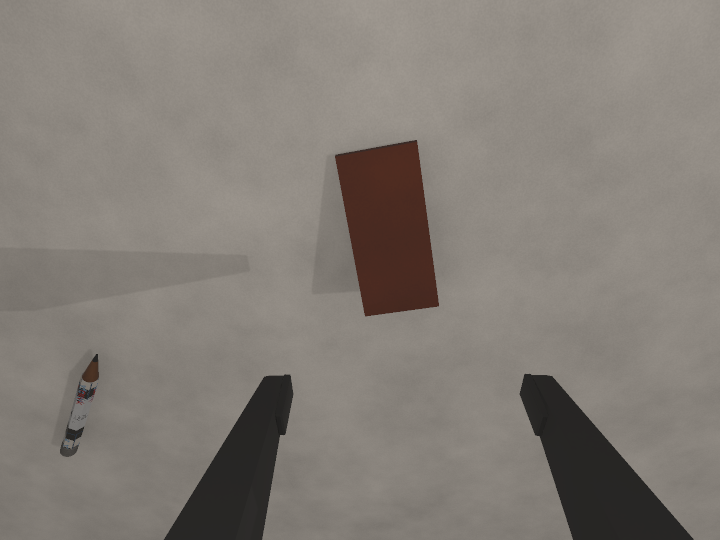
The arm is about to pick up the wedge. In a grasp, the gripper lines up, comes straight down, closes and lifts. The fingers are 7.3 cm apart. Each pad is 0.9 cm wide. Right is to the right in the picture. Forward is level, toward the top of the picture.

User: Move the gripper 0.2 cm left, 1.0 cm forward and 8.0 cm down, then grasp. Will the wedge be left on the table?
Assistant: No

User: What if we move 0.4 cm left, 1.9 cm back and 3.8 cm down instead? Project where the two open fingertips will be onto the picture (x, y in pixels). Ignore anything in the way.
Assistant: (301, 347) and (476, 346)

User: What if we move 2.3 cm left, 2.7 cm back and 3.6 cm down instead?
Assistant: (256, 364) and (428, 363)

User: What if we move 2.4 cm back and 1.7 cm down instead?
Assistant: (304, 394) and (495, 394)

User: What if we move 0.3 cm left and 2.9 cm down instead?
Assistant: (295, 326) and (489, 325)

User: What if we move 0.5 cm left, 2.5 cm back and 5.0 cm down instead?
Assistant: (303, 340) and (466, 340)

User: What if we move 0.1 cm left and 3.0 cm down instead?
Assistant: (301, 323) and (494, 322)

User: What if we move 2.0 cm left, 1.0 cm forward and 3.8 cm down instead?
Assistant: (253, 291) and (444, 289)

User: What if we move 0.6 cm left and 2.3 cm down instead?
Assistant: (284, 336) and (485, 335)
